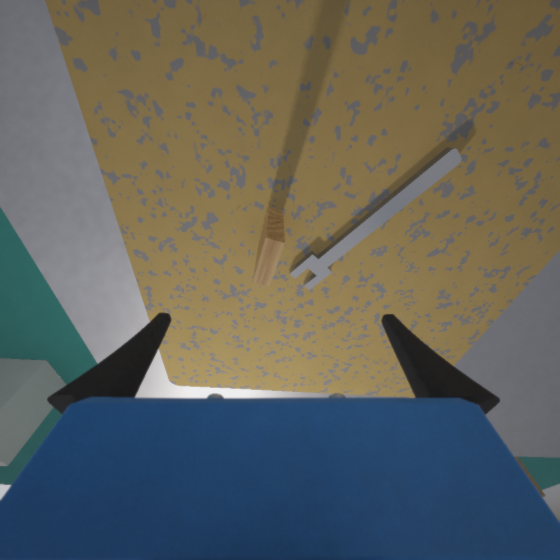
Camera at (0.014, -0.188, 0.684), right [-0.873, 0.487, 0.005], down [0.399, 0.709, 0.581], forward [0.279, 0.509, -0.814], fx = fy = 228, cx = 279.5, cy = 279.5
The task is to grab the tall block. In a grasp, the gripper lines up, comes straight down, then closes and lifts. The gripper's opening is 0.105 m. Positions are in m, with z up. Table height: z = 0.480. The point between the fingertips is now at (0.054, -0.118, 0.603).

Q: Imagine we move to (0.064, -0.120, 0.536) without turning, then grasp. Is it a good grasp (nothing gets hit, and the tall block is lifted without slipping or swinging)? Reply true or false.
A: true

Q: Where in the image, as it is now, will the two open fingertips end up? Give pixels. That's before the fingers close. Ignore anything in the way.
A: (193, 255) and (335, 256)

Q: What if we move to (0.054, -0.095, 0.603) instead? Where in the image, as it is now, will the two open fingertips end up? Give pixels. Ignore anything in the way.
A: (201, 343) and (392, 344)

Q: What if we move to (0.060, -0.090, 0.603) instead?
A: (199, 351) and (384, 352)

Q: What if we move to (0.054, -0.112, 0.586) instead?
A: (189, 301) and (373, 302)

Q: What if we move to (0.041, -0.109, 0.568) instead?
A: (218, 277) and (385, 278)
